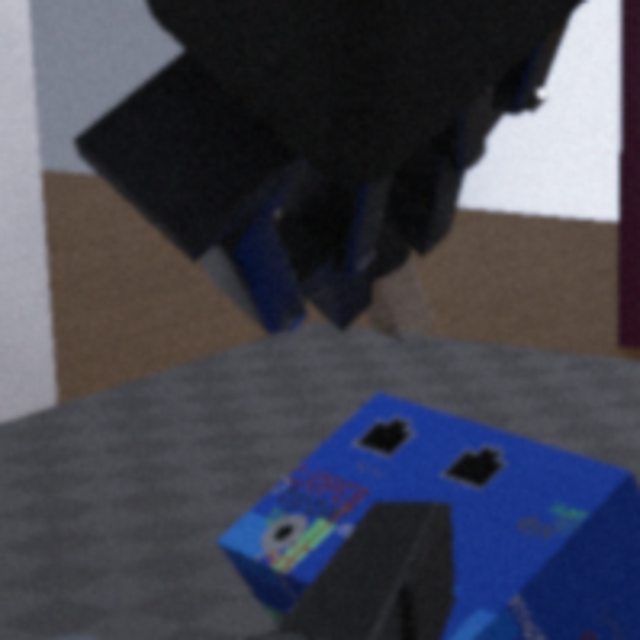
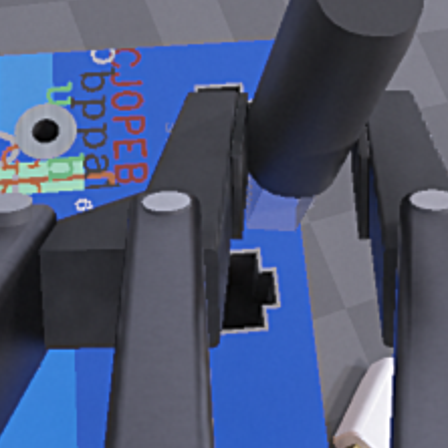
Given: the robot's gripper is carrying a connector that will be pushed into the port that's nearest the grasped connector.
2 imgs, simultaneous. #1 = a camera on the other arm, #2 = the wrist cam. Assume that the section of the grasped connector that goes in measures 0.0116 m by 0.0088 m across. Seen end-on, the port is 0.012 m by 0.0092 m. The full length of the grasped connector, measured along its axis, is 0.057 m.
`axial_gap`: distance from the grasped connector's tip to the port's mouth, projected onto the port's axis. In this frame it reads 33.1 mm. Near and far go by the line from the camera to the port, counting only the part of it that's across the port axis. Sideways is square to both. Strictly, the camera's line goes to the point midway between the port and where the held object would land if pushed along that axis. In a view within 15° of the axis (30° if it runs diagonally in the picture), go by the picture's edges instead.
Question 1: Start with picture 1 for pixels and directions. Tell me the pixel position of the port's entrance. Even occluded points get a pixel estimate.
[473, 469]

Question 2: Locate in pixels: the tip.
[404, 329]

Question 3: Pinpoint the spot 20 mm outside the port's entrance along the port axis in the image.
[430, 393]

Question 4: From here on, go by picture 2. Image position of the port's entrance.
[238, 290]

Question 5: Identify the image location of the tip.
[270, 189]

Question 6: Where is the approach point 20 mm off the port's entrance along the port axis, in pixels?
[245, 243]

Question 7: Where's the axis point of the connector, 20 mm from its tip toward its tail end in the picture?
[299, 127]

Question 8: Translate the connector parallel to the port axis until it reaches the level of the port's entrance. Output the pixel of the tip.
[256, 274]

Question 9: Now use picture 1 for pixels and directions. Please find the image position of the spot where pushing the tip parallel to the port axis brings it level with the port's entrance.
[476, 456]

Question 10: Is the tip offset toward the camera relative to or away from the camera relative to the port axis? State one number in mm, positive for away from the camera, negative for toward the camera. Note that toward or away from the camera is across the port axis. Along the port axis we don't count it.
3

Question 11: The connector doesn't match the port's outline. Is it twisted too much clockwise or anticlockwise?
clockwise

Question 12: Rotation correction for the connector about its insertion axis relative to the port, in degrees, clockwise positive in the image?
-6

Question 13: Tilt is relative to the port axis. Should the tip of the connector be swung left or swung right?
It should be swung right.

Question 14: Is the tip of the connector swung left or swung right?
It's swung left.

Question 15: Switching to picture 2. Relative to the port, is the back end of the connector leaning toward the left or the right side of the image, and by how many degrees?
Toward the right side, 6 degrees

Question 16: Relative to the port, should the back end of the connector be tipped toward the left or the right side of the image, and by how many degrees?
Toward the left side, 6 degrees
